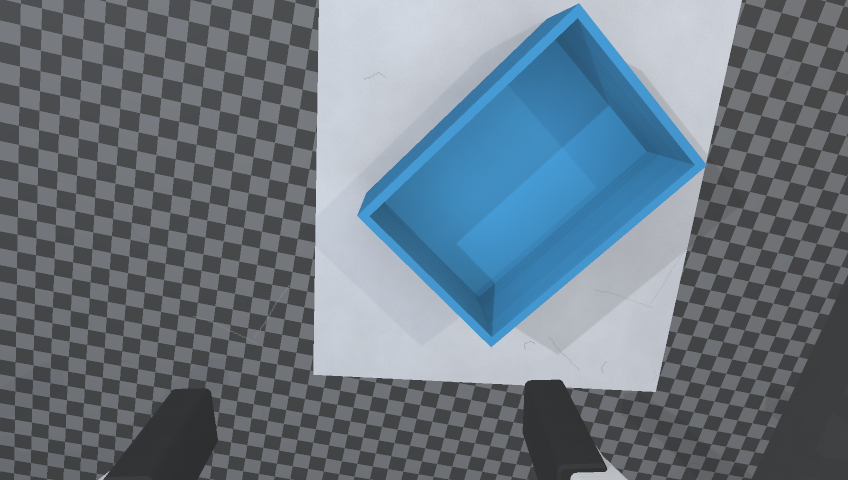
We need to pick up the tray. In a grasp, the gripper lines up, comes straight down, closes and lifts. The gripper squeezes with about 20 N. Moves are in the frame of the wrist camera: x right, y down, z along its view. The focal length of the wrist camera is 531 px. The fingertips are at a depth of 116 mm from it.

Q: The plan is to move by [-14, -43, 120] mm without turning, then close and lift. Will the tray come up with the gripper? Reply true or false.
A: false

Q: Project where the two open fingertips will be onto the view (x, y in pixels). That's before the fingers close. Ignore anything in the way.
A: [291, 228] and [442, 225]
